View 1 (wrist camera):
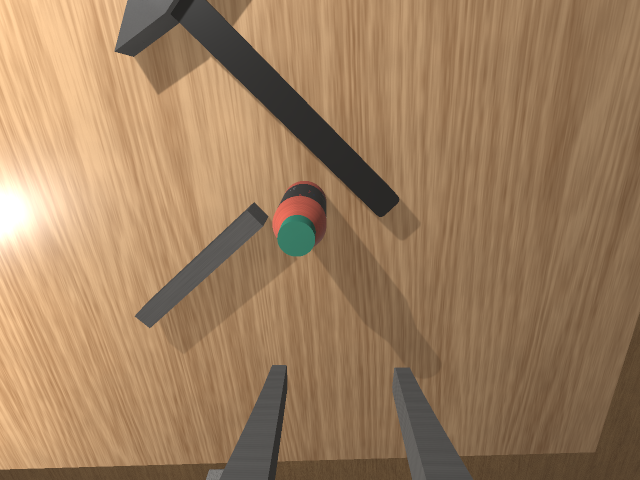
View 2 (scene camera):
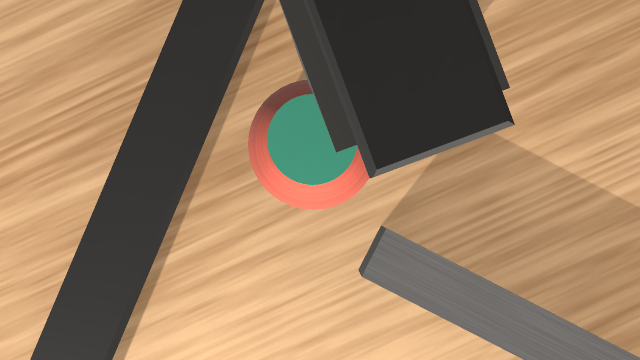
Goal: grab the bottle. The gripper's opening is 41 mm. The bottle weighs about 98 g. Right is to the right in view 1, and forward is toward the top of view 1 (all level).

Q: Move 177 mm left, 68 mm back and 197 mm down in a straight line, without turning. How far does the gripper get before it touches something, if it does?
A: All the way
